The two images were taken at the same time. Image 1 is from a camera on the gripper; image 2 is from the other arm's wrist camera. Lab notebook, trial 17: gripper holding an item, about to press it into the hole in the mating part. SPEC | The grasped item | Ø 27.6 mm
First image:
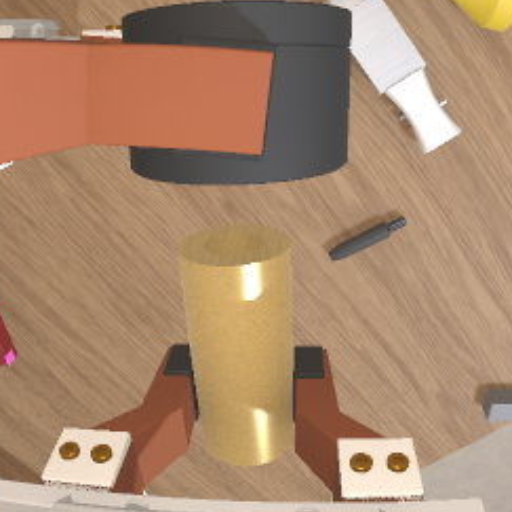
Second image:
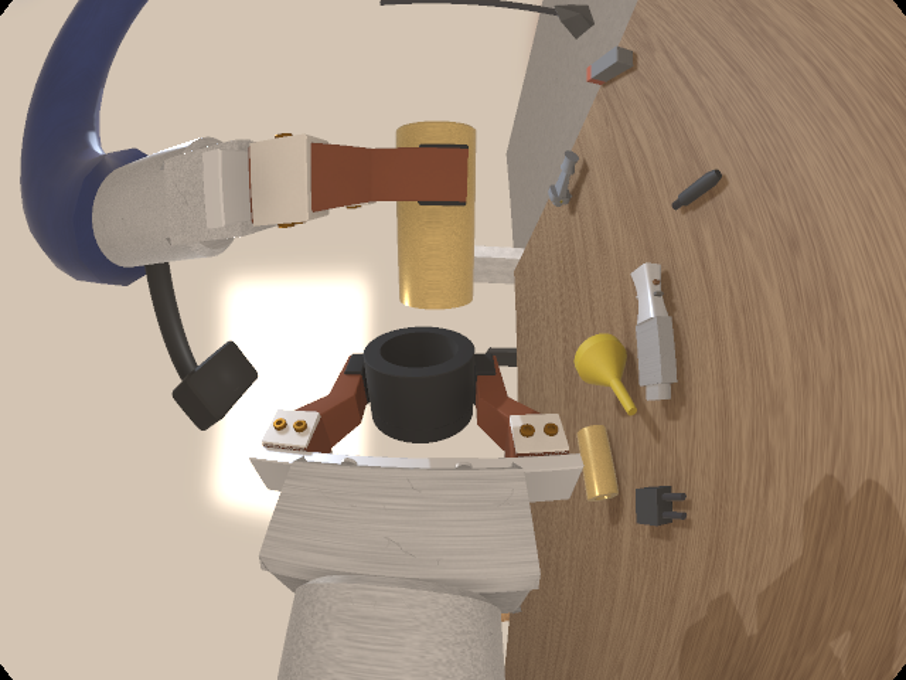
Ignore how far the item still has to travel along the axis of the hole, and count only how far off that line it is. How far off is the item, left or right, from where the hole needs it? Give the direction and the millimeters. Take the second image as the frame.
7.4 mm right
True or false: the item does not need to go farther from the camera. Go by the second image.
False
